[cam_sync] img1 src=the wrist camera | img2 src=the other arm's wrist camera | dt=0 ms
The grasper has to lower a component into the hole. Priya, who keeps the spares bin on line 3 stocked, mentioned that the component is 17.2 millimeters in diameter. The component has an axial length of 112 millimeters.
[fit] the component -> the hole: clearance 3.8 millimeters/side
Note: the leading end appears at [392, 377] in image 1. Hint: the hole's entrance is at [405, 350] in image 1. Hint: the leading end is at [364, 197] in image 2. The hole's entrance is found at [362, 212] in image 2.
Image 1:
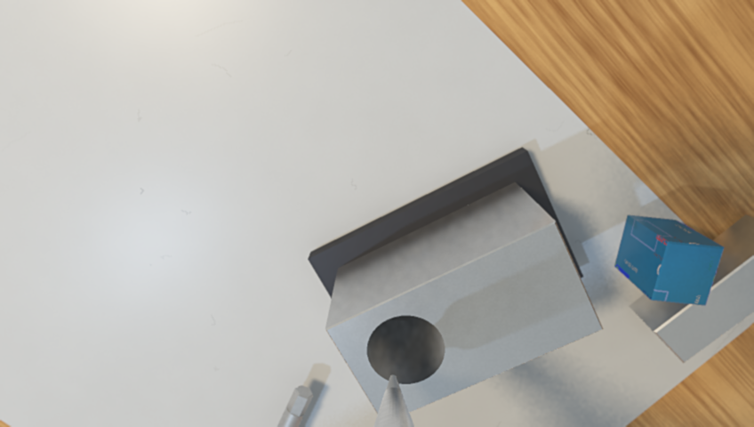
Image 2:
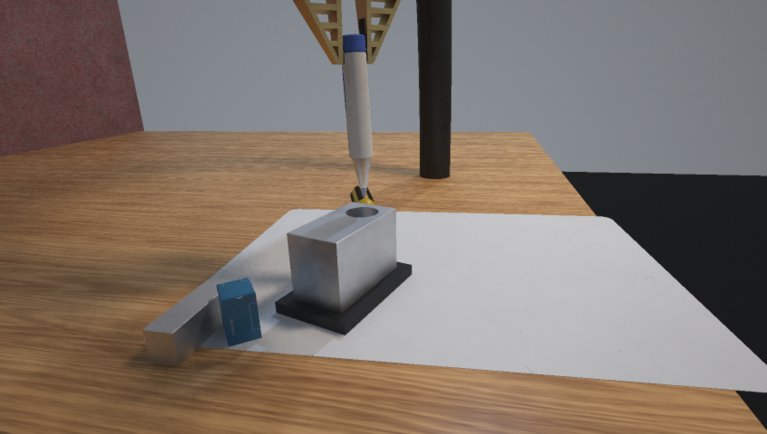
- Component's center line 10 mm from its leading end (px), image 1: [393, 400]
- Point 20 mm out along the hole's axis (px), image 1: [408, 389]
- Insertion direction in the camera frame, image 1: [0.01, -0.29, 0.96]
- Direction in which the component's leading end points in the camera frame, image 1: [0.01, -0.36, 0.93]
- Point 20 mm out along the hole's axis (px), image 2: [360, 185]
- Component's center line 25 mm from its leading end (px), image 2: [361, 164]
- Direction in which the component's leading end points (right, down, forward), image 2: [0.06, 0.96, 0.26]
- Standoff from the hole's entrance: 9.8 mm
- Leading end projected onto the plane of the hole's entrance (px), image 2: [364, 210]
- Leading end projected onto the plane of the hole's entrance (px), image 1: [392, 358]
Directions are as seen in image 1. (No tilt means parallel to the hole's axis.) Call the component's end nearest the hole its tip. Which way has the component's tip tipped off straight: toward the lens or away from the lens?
Toward the lens, by 4°.
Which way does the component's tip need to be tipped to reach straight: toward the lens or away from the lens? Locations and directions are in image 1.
Away from the lens, by 4°.
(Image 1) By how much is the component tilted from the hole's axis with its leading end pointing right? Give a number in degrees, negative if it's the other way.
0
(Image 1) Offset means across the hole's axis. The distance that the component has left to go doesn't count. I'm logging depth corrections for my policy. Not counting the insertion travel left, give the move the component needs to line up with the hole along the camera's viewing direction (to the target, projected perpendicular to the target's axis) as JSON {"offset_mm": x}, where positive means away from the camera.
{"offset_mm": -2.8}
